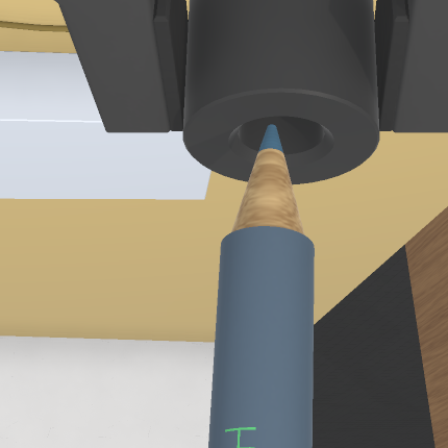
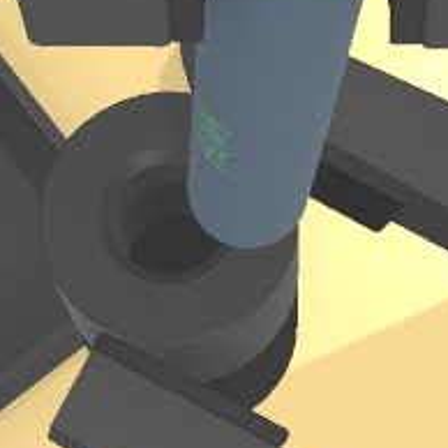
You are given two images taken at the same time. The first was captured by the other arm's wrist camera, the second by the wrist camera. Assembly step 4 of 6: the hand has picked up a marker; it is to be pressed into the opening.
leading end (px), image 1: (271, 126)
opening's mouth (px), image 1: (281, 142)
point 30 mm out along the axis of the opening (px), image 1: (281, 336)
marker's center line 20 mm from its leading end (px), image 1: (267, 255)
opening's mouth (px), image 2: (168, 215)
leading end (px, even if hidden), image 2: (240, 233)
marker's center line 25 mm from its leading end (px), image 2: (250, 173)
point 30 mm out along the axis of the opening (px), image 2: (151, 137)
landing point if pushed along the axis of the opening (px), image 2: (241, 238)
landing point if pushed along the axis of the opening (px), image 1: (271, 114)

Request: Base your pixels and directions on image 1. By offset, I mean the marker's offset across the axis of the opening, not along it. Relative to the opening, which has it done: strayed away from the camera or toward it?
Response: toward

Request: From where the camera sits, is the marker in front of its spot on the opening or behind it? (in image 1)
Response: in front

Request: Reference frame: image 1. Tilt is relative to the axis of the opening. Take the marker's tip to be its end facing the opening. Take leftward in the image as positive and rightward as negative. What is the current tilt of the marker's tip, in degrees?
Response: -2°

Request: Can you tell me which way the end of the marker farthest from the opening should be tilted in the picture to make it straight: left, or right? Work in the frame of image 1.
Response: Right

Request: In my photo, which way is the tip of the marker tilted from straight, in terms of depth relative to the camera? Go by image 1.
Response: Away from the camera

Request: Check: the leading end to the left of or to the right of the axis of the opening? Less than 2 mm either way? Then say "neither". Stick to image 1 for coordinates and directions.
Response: neither

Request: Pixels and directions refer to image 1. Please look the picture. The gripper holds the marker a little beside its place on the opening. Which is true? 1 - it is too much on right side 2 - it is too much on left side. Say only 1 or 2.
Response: 2

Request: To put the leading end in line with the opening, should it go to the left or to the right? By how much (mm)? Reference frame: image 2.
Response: 8.1 mm left

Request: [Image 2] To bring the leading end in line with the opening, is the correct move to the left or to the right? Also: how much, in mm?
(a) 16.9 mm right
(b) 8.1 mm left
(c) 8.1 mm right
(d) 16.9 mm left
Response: b
